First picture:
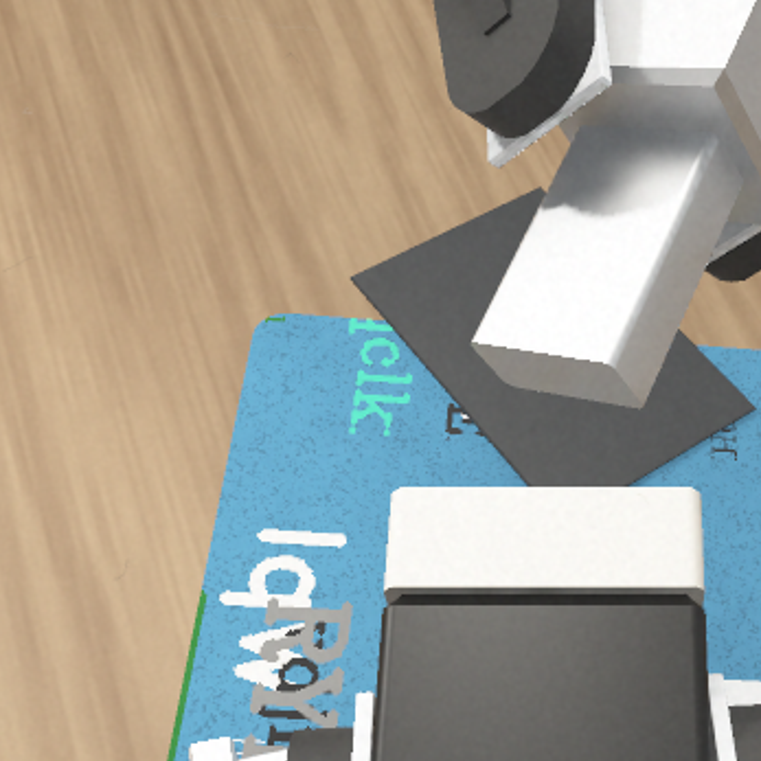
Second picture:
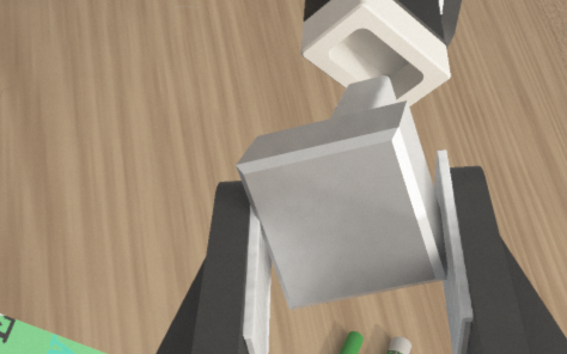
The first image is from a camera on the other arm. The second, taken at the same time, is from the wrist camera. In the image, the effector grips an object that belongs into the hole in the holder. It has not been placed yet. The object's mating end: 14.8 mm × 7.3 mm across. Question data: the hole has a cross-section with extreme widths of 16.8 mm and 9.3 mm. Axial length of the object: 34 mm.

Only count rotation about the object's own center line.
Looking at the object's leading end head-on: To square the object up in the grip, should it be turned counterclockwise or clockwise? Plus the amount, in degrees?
Counterclockwise, 15°

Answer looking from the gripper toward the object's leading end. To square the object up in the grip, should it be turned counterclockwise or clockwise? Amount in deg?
Clockwise, 15°

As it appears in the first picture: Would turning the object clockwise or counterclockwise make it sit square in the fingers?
Counterclockwise

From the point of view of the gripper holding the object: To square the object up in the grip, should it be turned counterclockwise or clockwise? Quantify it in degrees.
Clockwise, 15°

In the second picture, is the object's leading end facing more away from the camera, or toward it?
Away
